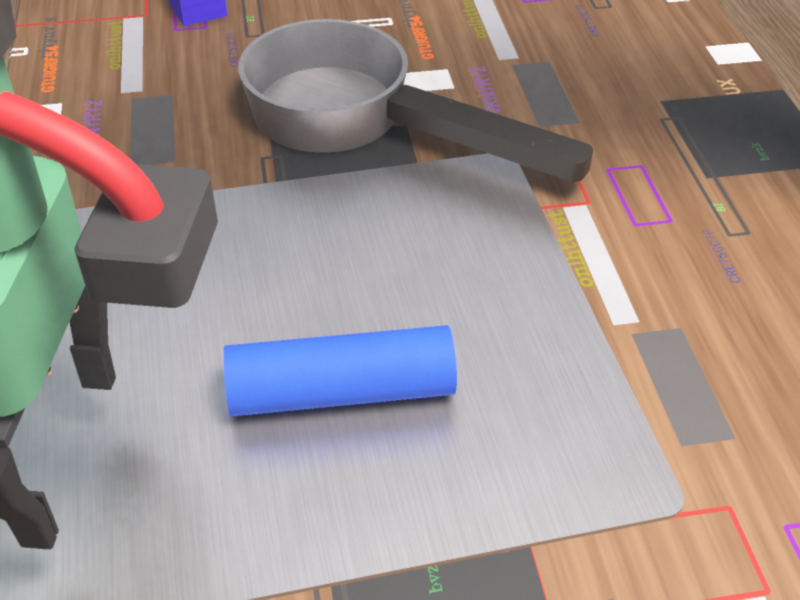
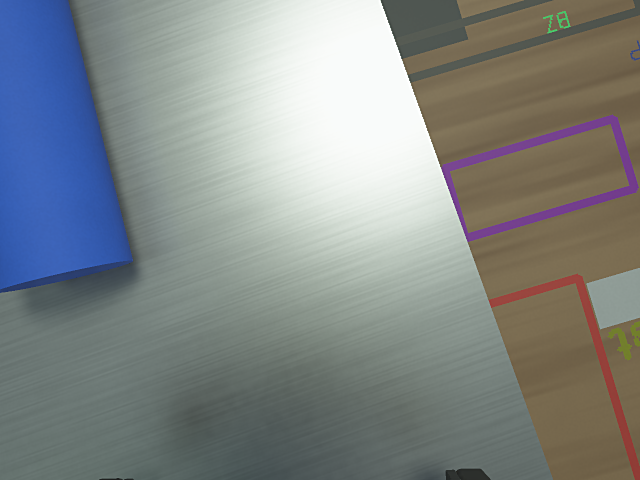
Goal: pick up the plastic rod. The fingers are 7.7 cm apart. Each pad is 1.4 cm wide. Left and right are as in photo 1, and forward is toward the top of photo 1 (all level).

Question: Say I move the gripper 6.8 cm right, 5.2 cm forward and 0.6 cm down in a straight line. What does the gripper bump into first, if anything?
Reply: Nothing
